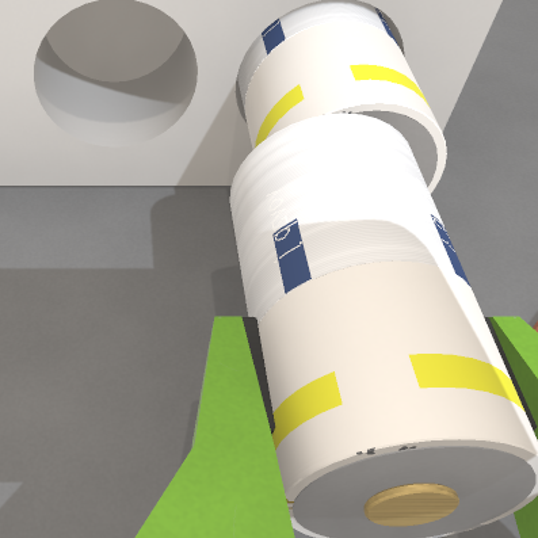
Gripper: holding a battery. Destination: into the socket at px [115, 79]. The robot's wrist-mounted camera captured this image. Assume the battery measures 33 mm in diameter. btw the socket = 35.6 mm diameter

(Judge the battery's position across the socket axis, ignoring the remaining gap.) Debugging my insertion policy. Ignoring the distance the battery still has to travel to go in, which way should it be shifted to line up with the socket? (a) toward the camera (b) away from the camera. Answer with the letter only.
a

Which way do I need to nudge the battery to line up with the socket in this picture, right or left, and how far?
Left, 36.3 mm

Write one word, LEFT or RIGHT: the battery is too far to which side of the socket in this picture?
RIGHT

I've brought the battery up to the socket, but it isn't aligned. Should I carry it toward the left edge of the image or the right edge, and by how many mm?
The left edge, 36.3 mm
